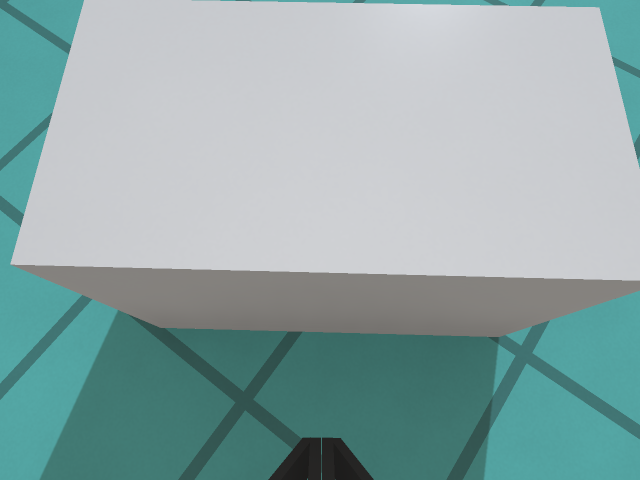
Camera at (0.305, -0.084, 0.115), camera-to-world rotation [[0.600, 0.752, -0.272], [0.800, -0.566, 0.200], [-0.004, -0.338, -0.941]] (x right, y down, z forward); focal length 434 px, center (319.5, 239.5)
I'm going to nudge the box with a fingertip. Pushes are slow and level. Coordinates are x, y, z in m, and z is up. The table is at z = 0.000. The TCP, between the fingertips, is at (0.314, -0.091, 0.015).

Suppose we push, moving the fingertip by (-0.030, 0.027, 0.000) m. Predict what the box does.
It slides along with almost no turn.
